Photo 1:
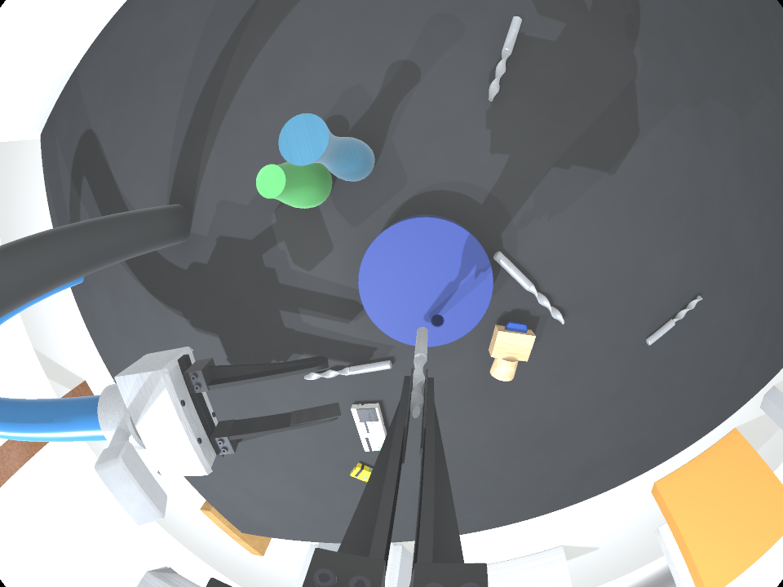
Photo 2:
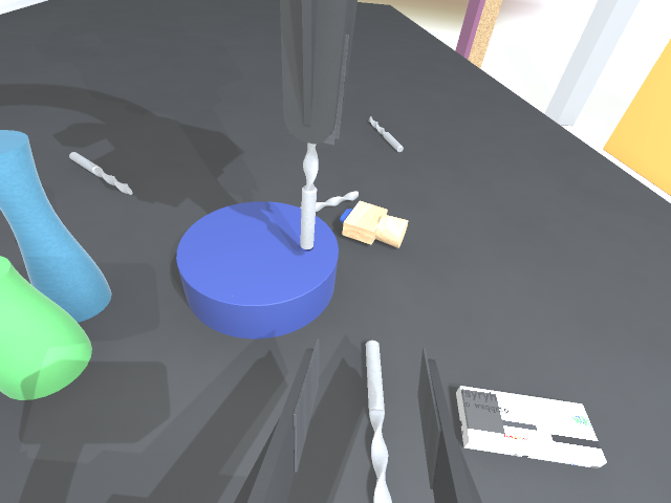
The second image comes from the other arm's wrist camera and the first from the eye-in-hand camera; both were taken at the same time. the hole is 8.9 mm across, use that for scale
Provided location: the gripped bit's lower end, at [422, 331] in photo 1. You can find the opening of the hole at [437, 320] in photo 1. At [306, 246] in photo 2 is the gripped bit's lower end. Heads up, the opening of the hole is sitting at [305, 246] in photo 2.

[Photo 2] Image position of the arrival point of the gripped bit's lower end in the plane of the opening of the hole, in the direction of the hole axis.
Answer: [306, 258]
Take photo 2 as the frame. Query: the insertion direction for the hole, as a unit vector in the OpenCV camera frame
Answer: [-0.09, 0.75, 0.66]
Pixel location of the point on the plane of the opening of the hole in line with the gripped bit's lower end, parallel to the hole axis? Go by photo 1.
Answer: [422, 325]
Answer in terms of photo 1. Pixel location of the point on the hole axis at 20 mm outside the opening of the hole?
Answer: [438, 333]
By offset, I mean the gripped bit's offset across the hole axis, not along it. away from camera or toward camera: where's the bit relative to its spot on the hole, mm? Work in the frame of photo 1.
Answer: away from camera, 3.7 mm
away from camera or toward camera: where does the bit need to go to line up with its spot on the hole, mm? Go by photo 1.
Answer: toward camera, 3.7 mm
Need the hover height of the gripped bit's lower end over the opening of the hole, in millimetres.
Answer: 9.4 mm
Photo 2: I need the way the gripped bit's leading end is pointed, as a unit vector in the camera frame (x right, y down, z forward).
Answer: [-0.09, 0.75, 0.66]
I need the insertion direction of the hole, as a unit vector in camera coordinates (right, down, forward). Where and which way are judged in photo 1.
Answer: [0.12, -0.31, 0.94]
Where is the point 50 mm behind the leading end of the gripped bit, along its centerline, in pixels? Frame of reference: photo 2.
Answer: [310, 165]
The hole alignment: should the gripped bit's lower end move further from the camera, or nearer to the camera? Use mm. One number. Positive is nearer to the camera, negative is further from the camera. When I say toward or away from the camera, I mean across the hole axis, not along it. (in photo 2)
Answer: -11.1
